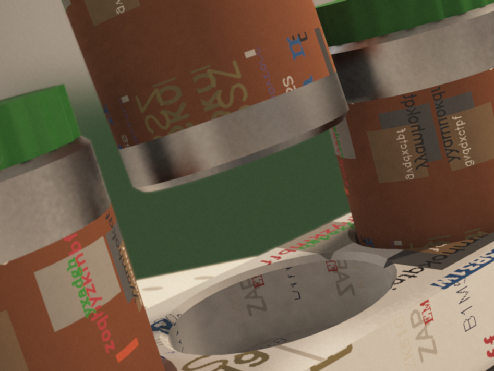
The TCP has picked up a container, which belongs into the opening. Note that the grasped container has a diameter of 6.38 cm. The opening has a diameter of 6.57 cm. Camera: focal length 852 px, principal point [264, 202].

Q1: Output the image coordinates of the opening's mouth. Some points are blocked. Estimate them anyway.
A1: [276, 297]

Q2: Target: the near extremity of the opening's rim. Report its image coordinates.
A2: [288, 339]

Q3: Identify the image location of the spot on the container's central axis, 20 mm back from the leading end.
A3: [218, 85]

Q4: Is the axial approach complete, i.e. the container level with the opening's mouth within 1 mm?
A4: No

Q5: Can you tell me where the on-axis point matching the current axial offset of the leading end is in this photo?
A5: [236, 158]

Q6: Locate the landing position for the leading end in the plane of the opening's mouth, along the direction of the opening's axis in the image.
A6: [281, 290]

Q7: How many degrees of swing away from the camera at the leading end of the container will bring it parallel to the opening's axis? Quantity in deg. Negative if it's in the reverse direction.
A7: 3.9

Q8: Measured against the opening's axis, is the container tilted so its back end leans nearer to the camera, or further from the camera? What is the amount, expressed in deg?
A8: Further, 3.9°

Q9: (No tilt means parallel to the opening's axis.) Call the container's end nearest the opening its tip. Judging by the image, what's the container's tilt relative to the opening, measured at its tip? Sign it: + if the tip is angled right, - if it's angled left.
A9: 3.8°

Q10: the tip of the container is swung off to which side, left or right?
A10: right

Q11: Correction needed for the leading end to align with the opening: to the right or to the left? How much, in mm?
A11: Left, 1.9 mm

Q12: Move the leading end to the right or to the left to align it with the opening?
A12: Left

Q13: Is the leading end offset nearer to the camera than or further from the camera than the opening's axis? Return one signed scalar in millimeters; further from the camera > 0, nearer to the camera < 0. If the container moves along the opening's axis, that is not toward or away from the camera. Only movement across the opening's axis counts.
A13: 5.4

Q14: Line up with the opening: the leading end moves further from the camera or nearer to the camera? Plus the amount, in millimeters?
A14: Nearer, 5.4 mm
